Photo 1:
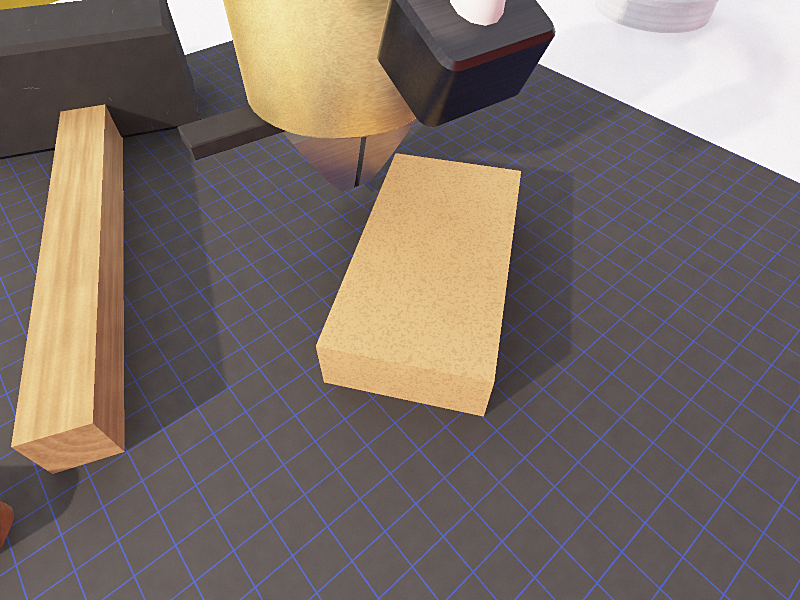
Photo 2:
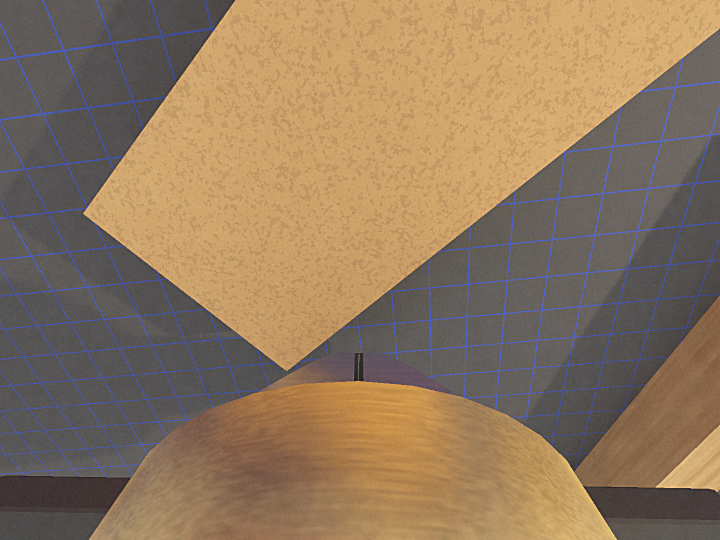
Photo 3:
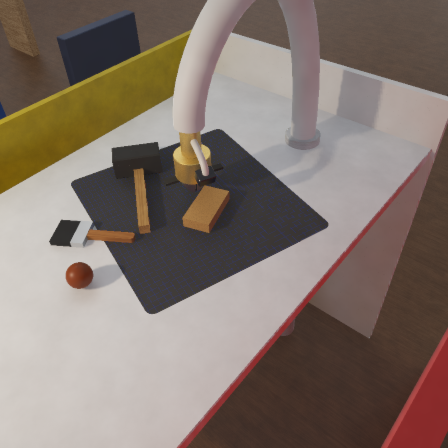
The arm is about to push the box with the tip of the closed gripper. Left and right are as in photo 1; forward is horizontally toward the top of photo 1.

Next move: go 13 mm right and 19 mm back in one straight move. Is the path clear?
No
